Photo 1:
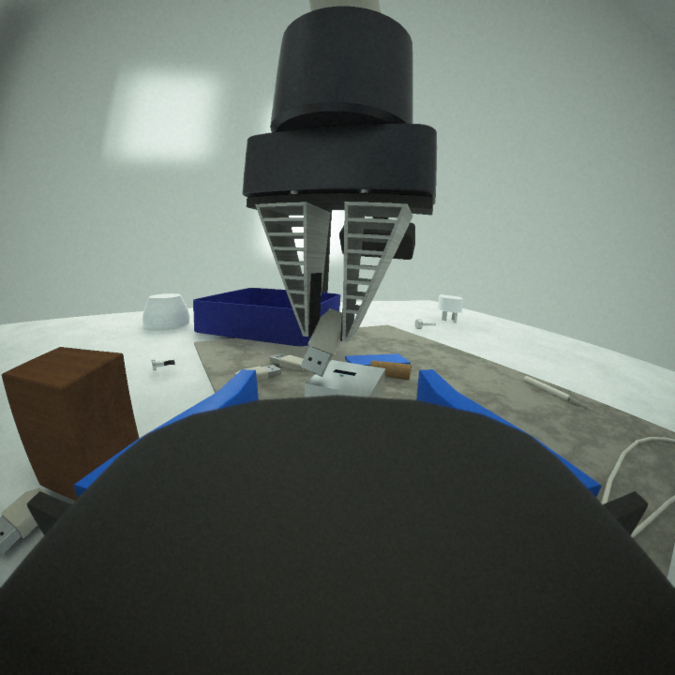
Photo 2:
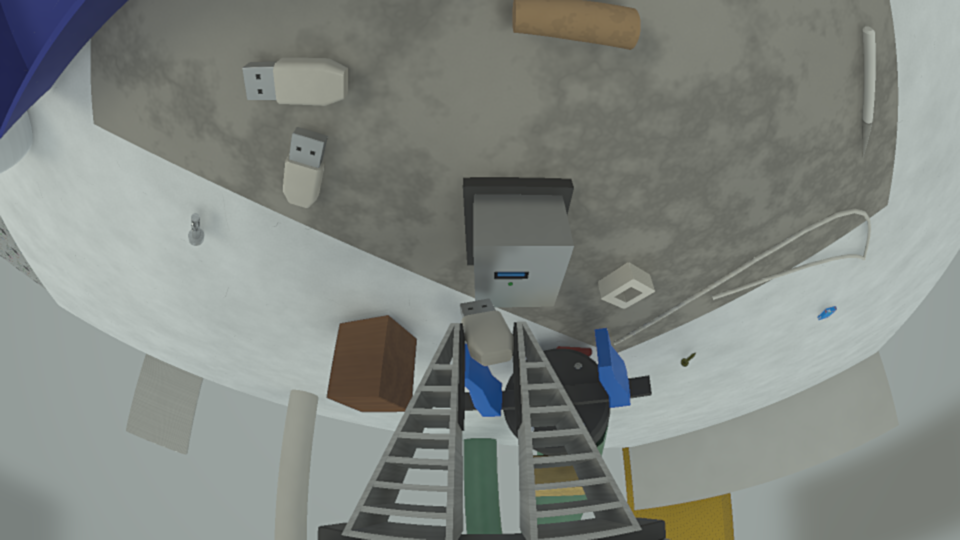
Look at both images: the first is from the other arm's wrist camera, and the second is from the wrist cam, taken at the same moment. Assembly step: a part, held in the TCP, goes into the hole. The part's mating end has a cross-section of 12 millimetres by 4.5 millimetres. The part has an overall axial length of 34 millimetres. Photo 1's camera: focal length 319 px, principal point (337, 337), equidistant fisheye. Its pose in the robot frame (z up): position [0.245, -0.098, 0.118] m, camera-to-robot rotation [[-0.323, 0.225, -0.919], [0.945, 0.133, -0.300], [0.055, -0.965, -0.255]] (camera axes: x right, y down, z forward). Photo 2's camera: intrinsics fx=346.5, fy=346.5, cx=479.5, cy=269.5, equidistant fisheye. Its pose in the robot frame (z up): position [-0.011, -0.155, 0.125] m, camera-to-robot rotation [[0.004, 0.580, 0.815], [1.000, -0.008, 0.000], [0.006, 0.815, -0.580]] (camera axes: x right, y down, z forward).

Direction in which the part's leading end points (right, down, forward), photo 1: [-0.40, 0.89, -0.21]
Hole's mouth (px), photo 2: (511, 275)
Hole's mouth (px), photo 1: (344, 372)
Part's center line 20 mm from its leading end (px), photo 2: (486, 332)
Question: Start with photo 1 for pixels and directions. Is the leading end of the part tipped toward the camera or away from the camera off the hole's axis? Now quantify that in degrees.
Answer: 27° toward
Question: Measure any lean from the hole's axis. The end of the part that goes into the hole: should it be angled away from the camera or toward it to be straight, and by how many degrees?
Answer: Away from the camera, 27°
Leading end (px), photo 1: (311, 372)
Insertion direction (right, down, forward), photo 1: [-0.06, 0.97, 0.26]
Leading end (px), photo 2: (475, 305)
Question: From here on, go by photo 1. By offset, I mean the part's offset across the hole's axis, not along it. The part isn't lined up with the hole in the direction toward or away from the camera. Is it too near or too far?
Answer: Too near
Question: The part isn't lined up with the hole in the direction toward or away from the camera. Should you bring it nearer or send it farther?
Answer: Farther
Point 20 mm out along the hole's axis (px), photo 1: (347, 336)
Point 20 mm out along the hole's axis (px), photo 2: (514, 326)
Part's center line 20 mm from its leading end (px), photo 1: (327, 336)
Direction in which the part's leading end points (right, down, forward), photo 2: [-0.20, -0.37, 0.91]
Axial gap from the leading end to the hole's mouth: 3.3 mm
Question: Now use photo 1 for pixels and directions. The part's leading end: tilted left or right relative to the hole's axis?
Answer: Left
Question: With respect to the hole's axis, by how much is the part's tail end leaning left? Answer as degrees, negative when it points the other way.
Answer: -21
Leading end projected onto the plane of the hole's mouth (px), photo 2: (475, 298)
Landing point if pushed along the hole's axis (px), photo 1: (310, 378)
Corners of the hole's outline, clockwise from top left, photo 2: (494, 271), (529, 271), (527, 279), (493, 279)
